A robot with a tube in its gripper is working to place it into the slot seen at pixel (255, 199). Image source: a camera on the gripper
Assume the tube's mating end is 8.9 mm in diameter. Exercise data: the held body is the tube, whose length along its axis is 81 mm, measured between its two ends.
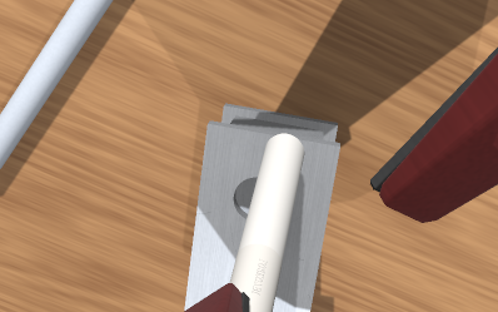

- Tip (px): (285, 149)
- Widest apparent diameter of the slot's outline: 45 px
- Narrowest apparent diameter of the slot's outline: 43 px
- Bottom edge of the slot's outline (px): (255, 221)
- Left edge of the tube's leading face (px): (267, 148)
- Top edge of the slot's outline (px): (255, 177)
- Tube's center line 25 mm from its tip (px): (269, 216)
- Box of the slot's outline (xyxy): [233, 177, 277, 221]
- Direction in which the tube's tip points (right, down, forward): [0.12, -0.72, 0.69]
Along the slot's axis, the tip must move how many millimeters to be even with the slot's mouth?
Unclear when looking along the axis: about 0 to 18 mm. A look from the side would help.
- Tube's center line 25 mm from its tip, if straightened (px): (280, 169)
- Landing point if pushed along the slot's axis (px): (286, 146)
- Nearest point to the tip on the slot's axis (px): (254, 203)
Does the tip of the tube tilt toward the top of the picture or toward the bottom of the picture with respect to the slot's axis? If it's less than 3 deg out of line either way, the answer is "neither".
Up
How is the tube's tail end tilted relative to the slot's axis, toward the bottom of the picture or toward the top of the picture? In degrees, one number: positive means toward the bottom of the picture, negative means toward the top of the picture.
23.4
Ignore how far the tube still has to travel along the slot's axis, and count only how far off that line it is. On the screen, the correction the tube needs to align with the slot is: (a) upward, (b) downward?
(b) downward
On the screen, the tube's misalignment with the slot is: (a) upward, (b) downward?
(a) upward
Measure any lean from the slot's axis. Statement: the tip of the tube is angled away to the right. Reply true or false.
true
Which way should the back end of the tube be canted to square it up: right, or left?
It should be canted right.
